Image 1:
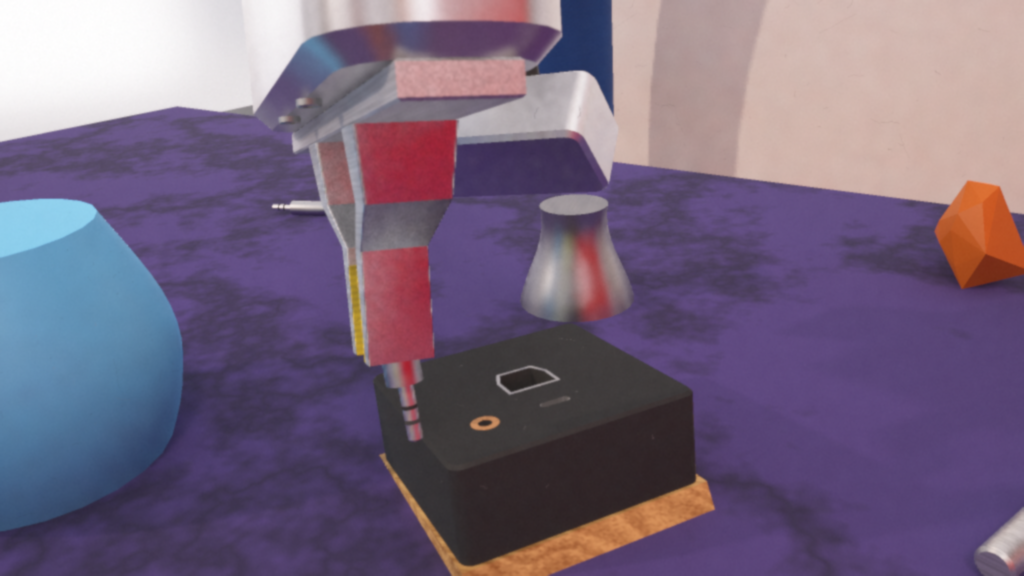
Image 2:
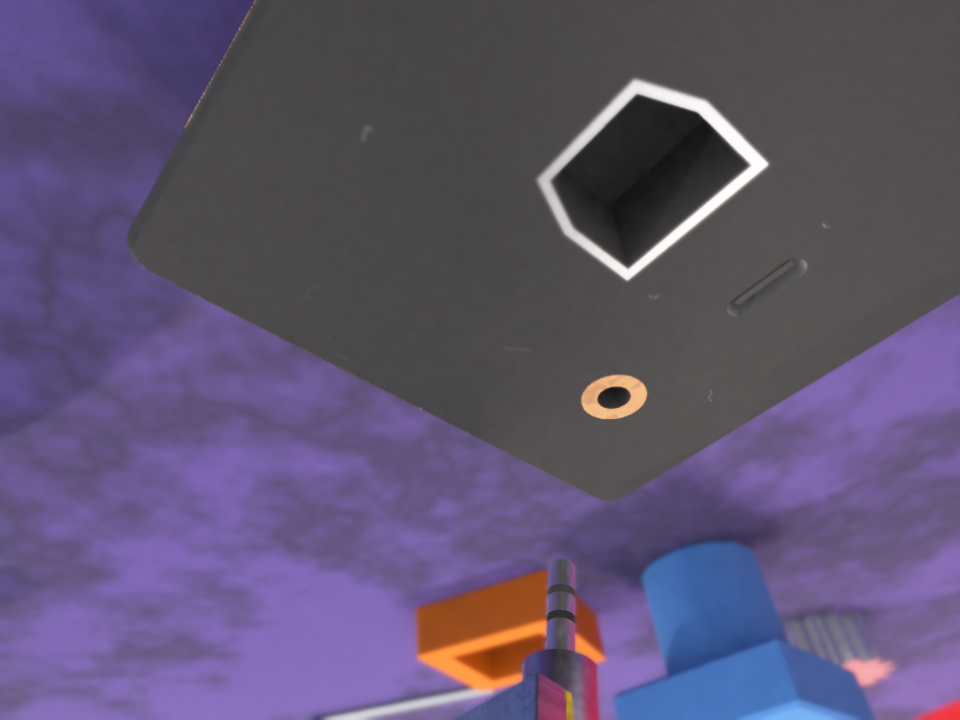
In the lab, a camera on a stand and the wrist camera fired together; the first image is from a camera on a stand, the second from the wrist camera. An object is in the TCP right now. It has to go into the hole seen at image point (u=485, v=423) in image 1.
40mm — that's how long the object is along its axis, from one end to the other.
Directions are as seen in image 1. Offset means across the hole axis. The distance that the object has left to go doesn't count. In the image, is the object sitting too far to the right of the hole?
No

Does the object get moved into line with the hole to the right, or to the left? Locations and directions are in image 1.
right

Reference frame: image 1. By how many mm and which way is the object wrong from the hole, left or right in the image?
17 mm left

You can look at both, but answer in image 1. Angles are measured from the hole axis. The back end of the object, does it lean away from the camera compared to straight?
Yes

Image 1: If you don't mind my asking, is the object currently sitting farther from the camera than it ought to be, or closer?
closer

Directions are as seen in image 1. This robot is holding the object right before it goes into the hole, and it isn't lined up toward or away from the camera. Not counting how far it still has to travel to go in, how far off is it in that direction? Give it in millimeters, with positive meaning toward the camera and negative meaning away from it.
+18 mm

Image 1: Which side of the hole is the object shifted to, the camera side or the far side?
The camera side, 18 mm.

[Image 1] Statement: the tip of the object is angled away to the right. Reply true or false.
true
